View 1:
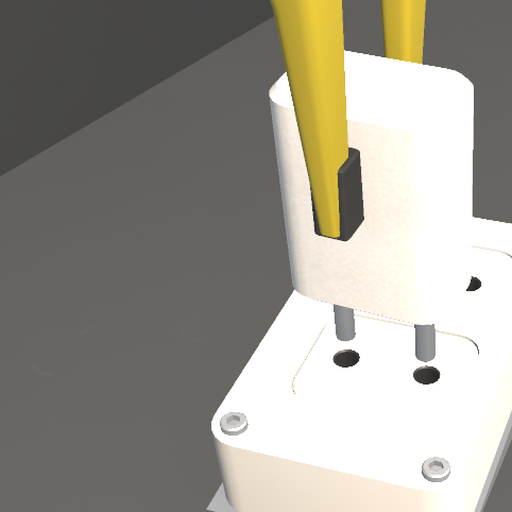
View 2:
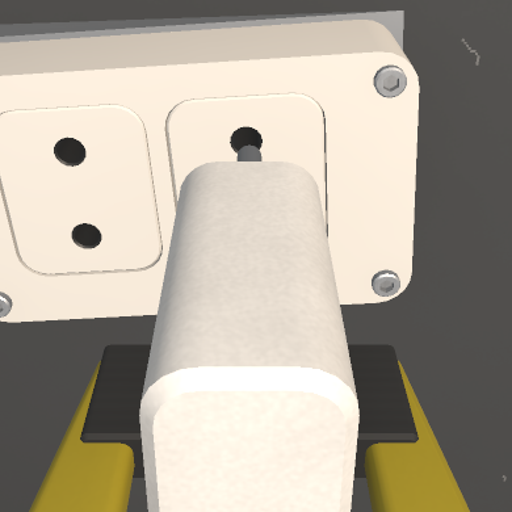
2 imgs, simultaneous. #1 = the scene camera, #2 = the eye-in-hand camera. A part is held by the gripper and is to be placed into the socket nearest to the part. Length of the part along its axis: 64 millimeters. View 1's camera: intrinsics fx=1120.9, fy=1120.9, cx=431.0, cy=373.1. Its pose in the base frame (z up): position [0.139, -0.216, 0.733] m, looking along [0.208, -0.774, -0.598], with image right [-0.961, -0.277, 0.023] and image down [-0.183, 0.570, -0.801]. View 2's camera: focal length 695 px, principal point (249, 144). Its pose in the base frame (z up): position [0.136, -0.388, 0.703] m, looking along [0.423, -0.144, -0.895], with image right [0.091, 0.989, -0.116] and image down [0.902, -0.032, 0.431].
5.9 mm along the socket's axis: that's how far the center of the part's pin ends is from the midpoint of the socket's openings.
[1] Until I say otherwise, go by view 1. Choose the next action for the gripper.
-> Roll the part 4° counterclockwise, as seen from its tail end. Then push it straight in.
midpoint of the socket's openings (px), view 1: (386, 366)
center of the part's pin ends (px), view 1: (385, 346)
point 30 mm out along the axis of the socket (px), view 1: (380, 259)
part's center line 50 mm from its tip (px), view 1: (374, 149)
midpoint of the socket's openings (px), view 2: (249, 185)
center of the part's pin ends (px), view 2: (249, 200)
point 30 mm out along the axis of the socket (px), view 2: (249, 277)
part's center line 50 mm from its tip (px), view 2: (249, 404)
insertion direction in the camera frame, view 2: [0.00, -0.43, 0.90]
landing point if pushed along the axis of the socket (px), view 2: (249, 185)
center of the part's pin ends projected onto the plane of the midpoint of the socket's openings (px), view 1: (386, 366)
